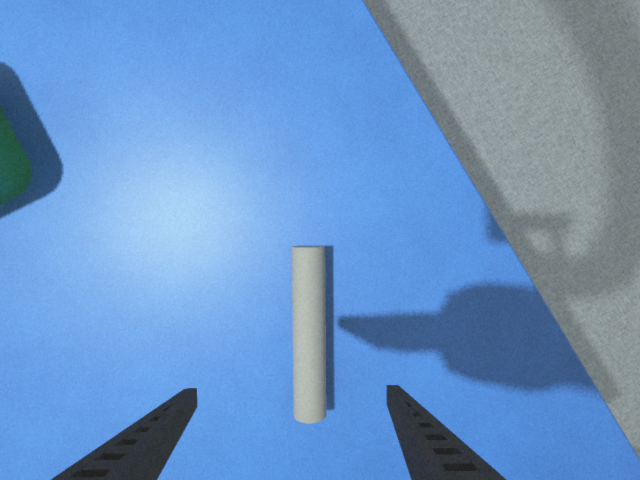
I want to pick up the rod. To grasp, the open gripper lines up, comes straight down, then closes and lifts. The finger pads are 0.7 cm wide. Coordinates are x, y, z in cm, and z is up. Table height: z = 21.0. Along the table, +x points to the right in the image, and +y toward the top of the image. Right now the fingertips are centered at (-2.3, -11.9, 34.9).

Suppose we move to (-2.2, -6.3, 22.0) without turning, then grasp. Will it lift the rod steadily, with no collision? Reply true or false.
false

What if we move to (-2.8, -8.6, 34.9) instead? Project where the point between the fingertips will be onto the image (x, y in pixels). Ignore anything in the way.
(277, 307)

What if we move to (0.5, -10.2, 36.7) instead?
(375, 369)

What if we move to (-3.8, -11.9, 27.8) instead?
(272, 336)

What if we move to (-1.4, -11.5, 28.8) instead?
(315, 334)
